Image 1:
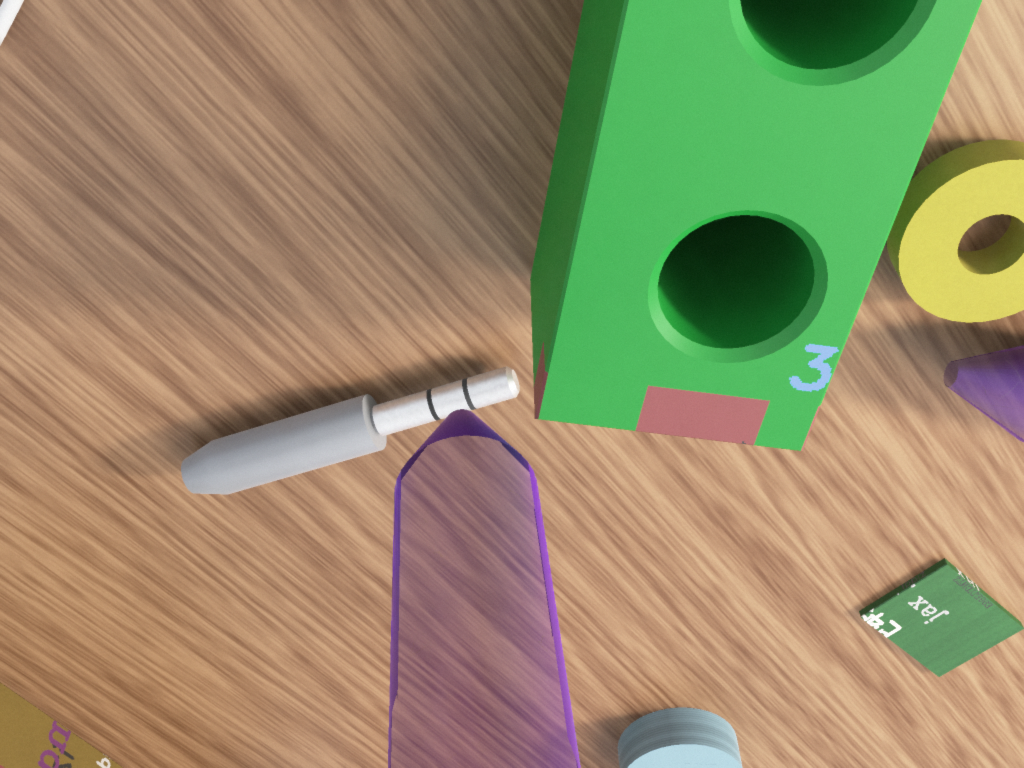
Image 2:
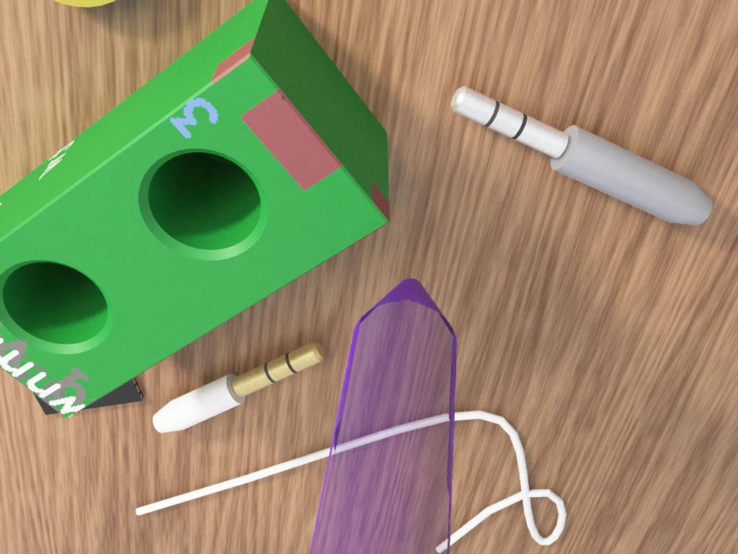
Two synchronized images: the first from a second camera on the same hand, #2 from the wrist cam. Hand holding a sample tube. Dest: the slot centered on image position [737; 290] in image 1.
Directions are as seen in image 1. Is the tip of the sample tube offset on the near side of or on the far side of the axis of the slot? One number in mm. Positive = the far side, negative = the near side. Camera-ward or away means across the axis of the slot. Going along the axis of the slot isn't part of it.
+14
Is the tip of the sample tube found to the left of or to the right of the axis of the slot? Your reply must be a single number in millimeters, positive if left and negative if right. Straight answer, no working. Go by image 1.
+43
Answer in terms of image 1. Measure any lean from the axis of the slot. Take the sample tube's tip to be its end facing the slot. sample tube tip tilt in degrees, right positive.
-5
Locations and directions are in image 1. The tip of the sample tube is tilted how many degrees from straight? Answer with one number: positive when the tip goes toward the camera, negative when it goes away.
-4°
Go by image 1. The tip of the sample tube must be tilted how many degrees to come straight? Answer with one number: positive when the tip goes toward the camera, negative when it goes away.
+4°
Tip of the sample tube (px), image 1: [461, 422]
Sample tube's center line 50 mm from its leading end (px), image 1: [477, 666]
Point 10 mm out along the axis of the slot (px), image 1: [749, 328]
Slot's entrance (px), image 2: [203, 206]
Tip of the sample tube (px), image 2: [410, 288]
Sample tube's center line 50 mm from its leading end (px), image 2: [389, 475]
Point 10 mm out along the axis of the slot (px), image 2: [194, 233]
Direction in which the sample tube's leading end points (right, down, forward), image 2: [0.11, -0.58, 0.81]
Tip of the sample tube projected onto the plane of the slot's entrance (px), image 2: [409, 269]
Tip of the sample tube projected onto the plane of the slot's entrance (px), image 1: [463, 396]
